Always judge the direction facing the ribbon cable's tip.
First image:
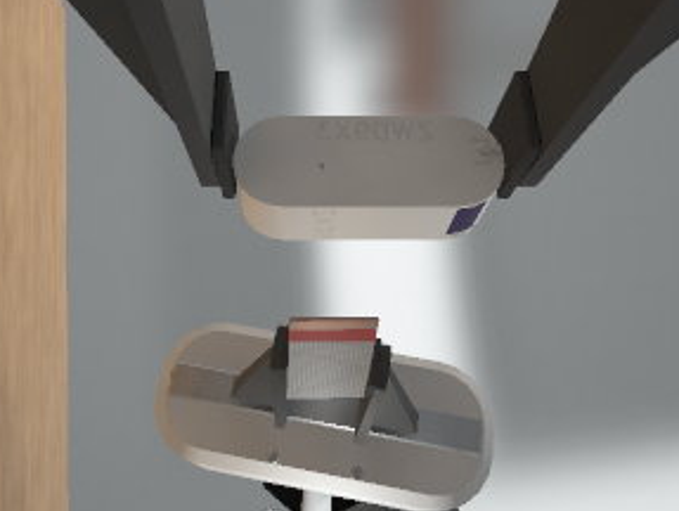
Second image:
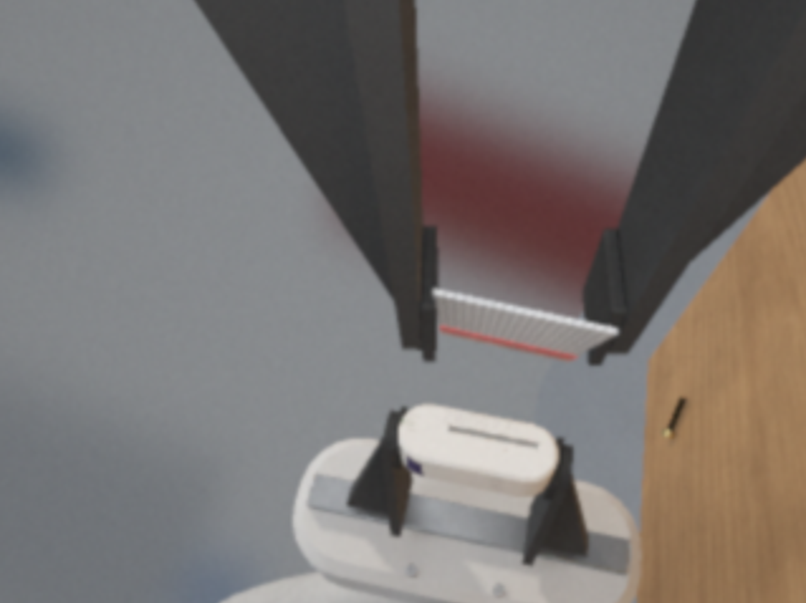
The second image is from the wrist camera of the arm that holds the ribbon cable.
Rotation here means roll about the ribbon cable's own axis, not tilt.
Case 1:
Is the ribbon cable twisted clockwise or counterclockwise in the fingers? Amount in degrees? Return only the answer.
counterclockwise, 12°
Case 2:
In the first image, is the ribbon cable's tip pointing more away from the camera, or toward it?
toward
